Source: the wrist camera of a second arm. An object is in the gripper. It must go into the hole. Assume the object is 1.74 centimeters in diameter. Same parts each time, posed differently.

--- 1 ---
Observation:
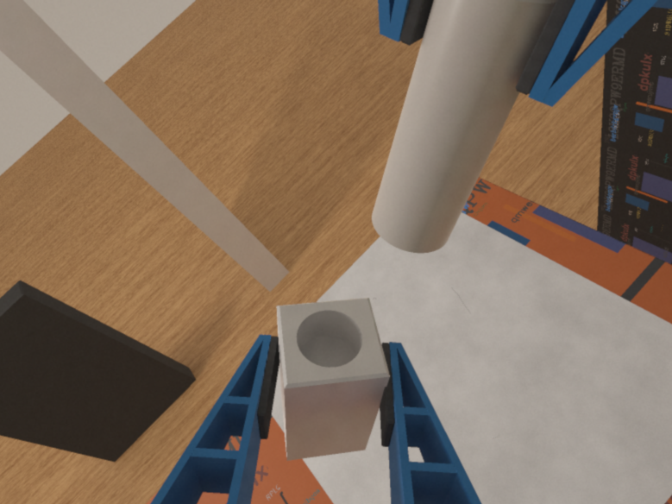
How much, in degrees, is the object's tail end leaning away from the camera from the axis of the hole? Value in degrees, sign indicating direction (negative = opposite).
1
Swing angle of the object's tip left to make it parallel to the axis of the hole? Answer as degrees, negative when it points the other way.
-5
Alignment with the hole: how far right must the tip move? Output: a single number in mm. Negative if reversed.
-14
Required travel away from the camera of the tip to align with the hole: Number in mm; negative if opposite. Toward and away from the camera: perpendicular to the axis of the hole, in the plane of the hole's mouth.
-6
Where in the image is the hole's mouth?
[329, 337]
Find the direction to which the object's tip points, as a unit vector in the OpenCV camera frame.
[-0.14, 0.66, 0.74]

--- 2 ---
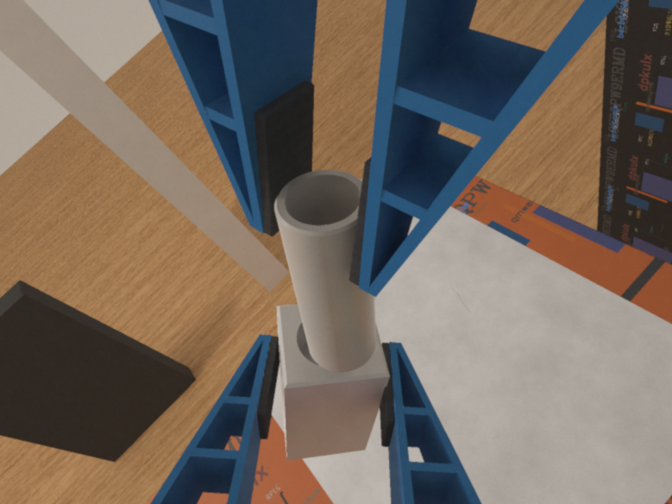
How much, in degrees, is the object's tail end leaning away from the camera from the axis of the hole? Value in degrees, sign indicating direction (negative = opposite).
-2
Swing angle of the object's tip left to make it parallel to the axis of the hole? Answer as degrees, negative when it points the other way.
8
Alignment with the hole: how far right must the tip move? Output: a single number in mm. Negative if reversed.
-3
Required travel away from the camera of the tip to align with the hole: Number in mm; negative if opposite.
7
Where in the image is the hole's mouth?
[329, 337]
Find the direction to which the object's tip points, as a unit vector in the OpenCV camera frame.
[0.10, 0.66, 0.75]

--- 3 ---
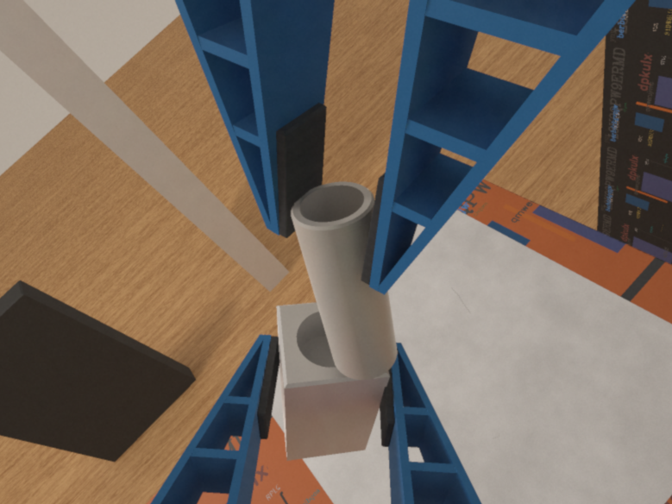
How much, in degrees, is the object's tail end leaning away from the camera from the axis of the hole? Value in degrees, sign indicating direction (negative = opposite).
7
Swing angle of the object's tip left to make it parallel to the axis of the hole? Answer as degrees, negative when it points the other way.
15
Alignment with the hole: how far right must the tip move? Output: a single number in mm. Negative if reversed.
-10
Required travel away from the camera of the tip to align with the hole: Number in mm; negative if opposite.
4
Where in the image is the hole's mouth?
[329, 337]
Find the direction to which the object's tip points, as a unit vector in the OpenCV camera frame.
[0.19, 0.76, 0.62]

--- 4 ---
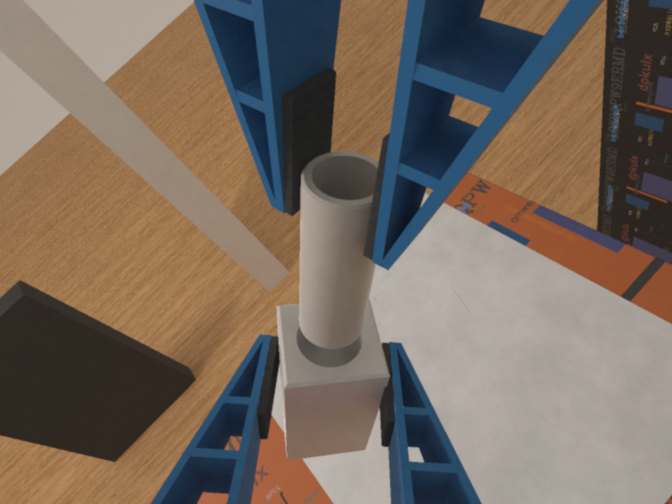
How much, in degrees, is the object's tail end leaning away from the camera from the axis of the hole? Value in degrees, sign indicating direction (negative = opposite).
0
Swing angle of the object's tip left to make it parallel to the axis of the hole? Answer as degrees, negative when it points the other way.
0
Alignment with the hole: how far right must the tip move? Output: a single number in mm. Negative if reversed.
0
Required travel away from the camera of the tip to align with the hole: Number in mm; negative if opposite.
0
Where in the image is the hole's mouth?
[329, 337]
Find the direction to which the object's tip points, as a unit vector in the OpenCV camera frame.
[-0.05, 0.67, 0.74]

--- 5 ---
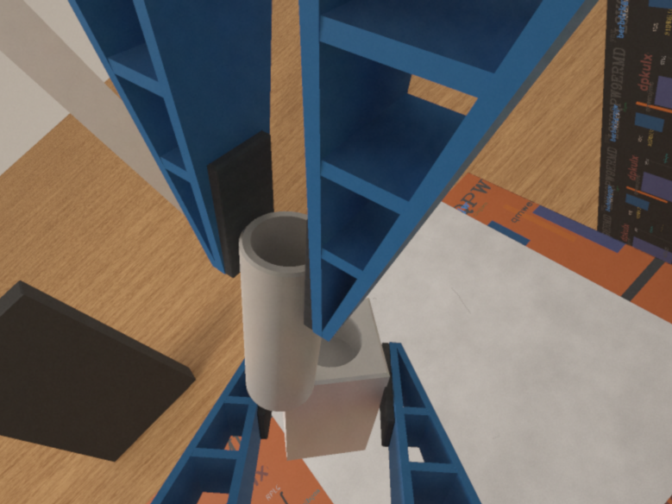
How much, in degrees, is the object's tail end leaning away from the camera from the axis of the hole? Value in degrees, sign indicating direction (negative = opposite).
4
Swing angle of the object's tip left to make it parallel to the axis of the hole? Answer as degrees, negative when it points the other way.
-3
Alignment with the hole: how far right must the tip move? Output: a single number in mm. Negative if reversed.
13
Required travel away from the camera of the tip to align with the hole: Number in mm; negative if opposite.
15
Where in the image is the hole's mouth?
[329, 337]
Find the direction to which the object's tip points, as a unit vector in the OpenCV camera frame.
[-0.10, 0.71, 0.70]

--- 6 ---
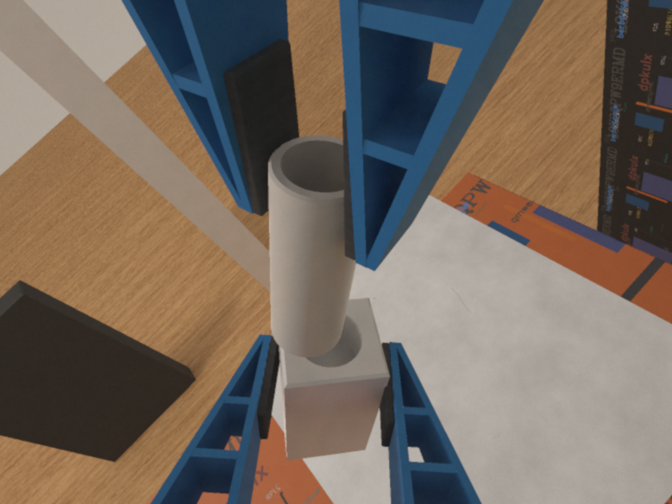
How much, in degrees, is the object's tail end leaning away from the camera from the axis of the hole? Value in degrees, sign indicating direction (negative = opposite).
-1
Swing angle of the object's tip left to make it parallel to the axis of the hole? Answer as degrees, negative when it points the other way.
-2
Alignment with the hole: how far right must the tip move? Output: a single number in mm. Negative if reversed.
6
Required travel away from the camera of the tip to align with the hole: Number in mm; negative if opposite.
8
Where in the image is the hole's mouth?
[329, 337]
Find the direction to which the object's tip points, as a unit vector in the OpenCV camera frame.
[-0.08, 0.65, 0.75]

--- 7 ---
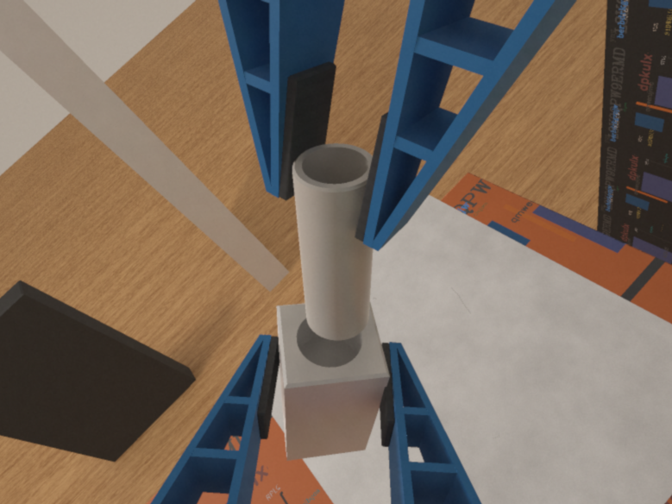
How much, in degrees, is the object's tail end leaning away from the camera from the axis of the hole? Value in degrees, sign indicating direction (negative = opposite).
3
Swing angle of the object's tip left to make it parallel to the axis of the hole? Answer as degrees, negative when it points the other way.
5
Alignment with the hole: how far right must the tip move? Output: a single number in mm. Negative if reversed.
-2
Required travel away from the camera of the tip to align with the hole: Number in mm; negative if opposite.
-3
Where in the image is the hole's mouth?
[329, 337]
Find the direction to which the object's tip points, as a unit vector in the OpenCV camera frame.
[0.03, 0.71, 0.70]
